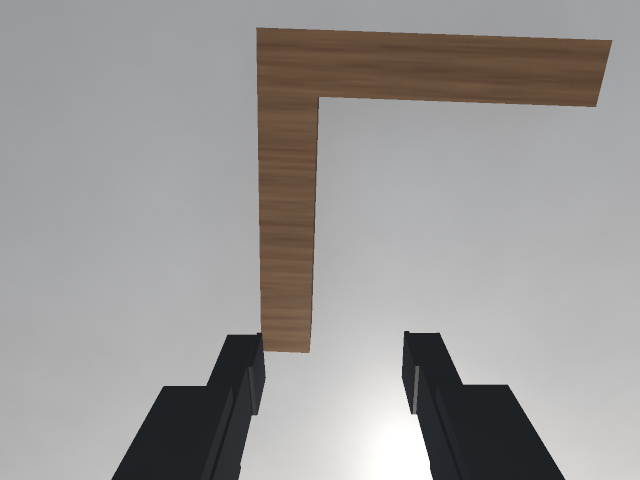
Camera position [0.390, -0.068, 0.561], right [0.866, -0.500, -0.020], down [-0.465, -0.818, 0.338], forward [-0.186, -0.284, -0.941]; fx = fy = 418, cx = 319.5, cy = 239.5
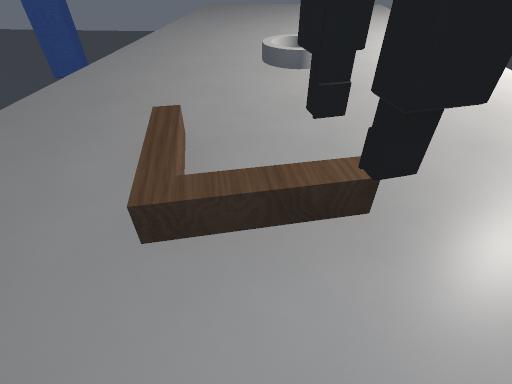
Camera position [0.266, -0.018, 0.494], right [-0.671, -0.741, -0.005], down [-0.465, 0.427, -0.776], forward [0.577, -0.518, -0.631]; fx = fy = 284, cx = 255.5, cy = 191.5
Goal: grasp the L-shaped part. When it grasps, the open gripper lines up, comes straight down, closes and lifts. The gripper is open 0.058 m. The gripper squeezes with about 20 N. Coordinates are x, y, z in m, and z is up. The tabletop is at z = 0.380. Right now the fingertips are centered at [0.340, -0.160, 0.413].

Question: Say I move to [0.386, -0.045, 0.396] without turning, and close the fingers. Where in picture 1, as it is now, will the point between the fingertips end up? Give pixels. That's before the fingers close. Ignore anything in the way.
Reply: [288, 35]

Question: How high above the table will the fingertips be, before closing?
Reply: 0.016 m

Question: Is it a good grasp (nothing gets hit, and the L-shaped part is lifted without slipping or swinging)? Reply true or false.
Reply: false

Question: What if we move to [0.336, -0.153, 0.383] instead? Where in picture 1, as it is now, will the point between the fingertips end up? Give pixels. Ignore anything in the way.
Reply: [318, 311]

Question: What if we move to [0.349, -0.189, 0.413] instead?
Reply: [384, 396]

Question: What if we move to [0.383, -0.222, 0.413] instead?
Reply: [486, 418]

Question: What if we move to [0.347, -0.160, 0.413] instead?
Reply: [348, 347]
